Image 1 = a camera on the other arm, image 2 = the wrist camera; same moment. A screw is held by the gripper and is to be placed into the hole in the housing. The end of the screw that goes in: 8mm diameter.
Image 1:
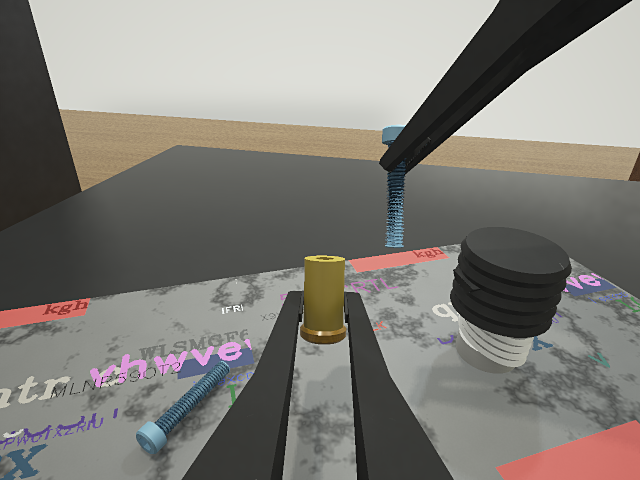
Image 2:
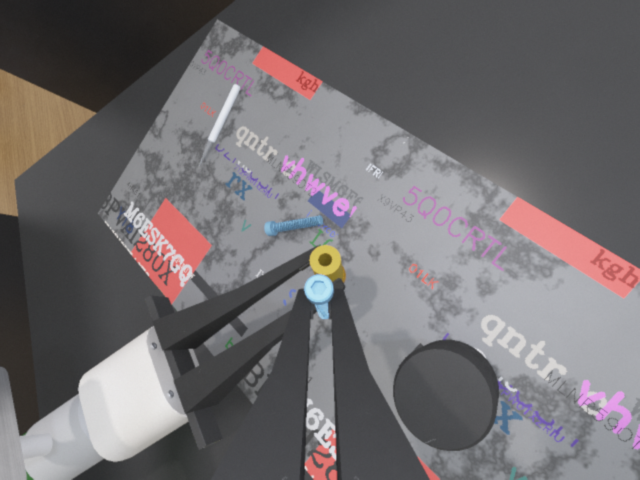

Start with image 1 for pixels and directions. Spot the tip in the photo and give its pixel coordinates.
(394, 247)

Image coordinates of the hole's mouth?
(324, 258)

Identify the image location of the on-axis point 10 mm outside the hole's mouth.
(325, 236)

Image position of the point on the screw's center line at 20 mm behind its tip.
(395, 199)

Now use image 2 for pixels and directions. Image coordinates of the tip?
(325, 312)

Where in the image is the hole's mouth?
(325, 259)

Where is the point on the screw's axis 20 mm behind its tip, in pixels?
(323, 303)

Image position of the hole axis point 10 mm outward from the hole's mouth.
(323, 254)

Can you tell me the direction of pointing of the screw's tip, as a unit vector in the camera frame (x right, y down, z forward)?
[0.07, 0.39, 0.92]

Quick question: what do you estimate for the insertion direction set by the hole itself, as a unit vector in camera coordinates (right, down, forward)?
[0.10, 0.36, 0.93]

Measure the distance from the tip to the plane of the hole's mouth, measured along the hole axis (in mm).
7.6

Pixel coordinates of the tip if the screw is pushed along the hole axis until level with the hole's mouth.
(326, 314)

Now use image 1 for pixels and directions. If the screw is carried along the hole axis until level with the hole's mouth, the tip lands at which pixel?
(393, 265)

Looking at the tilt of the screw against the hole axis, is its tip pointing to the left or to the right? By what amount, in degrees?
0.5° right

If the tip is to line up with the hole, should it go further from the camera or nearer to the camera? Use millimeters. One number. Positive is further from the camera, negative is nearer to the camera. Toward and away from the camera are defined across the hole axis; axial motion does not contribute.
12.3

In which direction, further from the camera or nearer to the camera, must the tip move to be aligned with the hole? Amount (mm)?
12.3 mm further

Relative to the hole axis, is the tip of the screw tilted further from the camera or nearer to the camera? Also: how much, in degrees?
2.3° nearer

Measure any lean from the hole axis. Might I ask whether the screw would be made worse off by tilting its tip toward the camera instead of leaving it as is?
Yes
